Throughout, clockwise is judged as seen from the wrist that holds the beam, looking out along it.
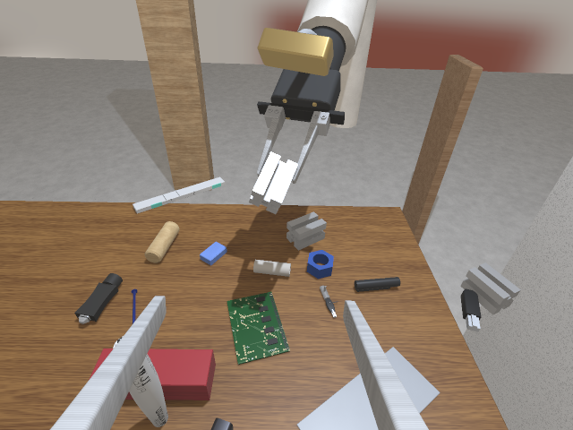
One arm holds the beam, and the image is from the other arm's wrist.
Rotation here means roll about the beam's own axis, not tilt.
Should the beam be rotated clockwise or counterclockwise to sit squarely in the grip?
Clockwise
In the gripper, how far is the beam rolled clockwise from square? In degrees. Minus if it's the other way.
-21
